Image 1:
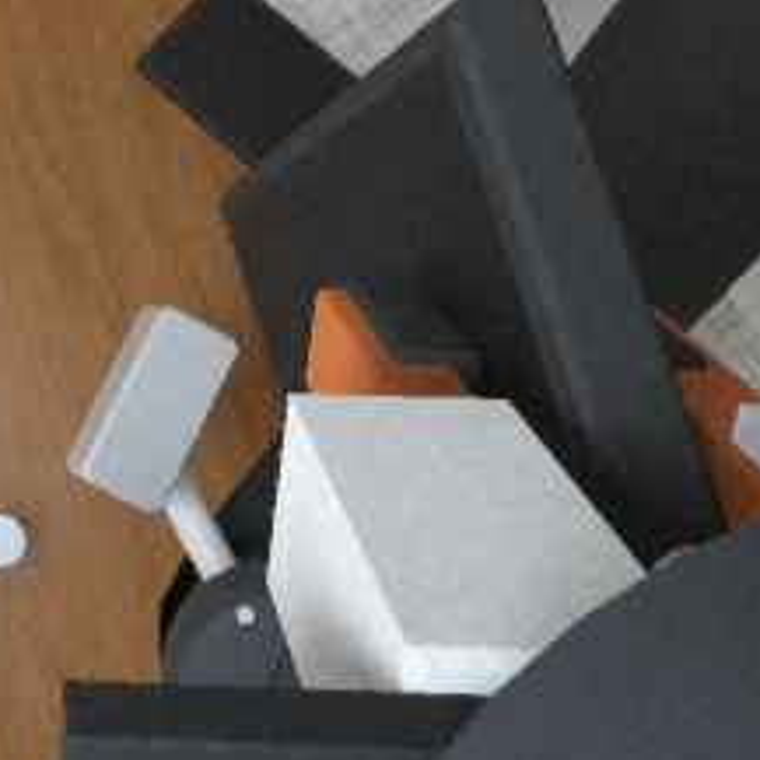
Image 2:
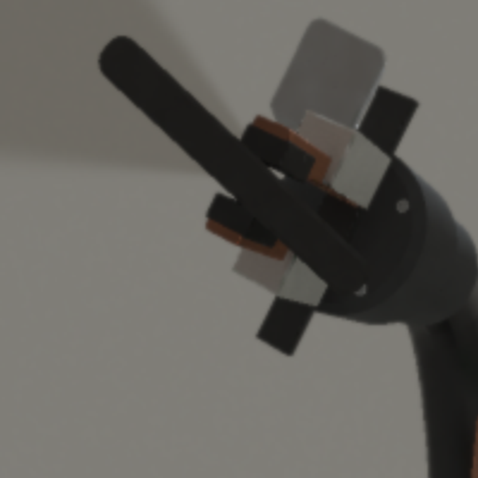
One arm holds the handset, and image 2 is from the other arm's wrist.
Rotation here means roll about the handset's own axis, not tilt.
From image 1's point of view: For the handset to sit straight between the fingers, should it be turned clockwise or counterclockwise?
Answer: clockwise

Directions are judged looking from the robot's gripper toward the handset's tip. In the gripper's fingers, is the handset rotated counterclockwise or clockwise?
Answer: counterclockwise

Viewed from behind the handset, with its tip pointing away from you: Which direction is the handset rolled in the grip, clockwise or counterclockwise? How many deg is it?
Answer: counterclockwise, 16.6 degrees

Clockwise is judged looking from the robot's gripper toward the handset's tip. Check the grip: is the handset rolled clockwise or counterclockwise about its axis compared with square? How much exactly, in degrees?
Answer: counterclockwise, 16.6 degrees
